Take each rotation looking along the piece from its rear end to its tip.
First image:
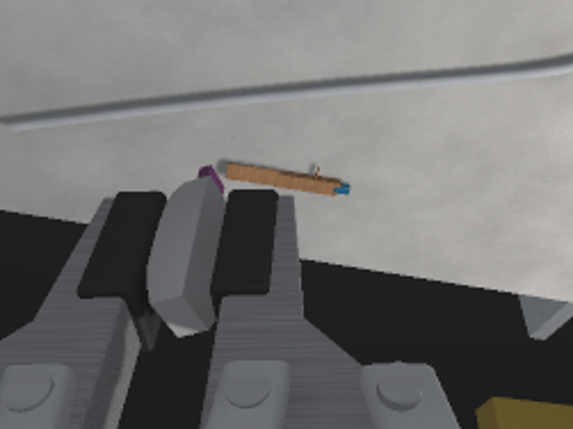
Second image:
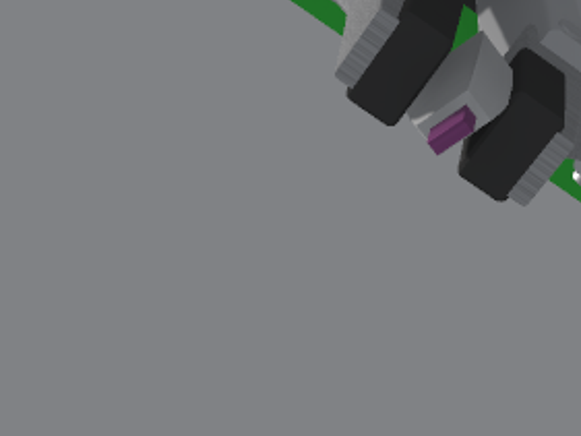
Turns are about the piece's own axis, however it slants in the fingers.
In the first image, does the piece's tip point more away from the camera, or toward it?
Away
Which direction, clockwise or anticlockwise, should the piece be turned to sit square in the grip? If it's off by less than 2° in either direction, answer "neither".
Clockwise
